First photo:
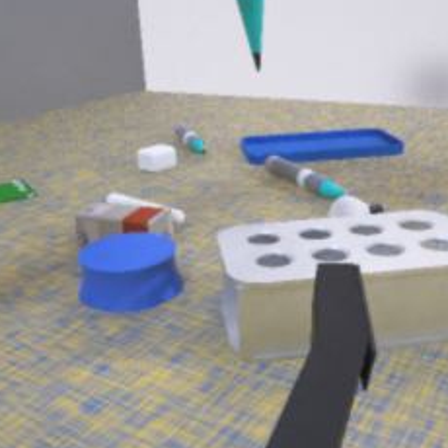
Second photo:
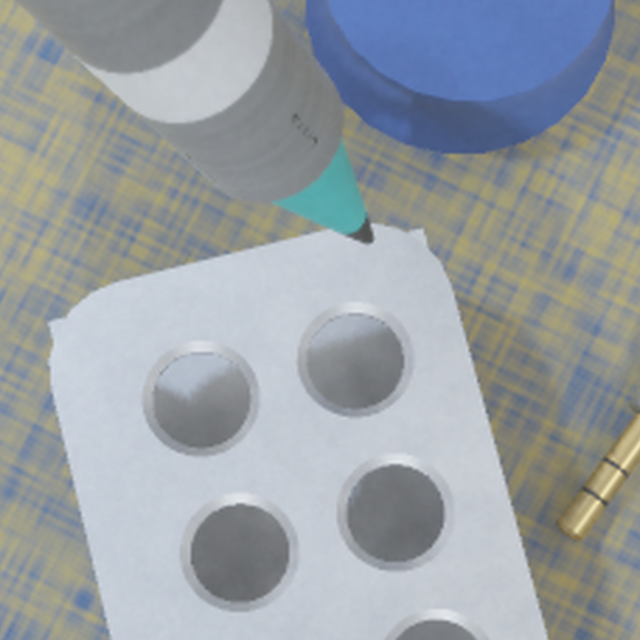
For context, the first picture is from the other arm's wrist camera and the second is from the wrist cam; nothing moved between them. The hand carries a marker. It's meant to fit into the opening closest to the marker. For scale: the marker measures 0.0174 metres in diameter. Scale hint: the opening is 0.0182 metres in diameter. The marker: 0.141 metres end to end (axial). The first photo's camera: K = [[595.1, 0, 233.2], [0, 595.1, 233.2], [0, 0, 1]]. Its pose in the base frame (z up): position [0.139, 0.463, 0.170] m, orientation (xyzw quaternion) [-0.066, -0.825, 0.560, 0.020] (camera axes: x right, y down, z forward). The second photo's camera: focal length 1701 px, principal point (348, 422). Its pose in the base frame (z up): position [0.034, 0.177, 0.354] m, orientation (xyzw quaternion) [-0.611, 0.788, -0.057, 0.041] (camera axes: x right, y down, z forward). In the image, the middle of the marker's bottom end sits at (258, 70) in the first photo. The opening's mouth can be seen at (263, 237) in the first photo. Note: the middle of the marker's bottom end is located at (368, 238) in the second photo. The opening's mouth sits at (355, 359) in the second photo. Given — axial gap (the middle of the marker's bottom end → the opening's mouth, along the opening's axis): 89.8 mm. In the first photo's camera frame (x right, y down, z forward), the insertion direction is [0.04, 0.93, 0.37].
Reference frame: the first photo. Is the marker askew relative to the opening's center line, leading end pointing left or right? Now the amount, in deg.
5° right
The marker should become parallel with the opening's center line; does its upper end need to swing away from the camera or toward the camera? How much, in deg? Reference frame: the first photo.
16° away
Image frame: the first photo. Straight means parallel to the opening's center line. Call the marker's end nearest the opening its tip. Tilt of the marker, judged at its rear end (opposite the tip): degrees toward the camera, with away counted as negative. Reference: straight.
16°
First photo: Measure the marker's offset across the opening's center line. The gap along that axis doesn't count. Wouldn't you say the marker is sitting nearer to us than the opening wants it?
No
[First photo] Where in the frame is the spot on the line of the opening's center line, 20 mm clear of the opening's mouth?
(262, 203)
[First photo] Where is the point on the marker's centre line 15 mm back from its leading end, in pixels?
(255, 41)
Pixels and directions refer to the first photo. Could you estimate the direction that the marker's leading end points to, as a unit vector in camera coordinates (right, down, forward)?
[0.13, 0.78, 0.61]
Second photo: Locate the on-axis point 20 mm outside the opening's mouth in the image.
(356, 339)
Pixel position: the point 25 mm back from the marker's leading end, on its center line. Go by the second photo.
(312, 176)
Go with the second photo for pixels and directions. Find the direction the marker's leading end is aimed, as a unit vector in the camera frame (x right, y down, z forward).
[0.28, 0.20, 0.94]
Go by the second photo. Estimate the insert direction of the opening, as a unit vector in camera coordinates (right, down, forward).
[0.00, 0.14, 0.99]
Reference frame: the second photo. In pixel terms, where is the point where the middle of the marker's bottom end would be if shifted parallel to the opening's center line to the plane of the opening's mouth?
(360, 357)
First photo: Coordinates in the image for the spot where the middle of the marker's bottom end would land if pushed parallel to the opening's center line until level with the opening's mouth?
(262, 236)
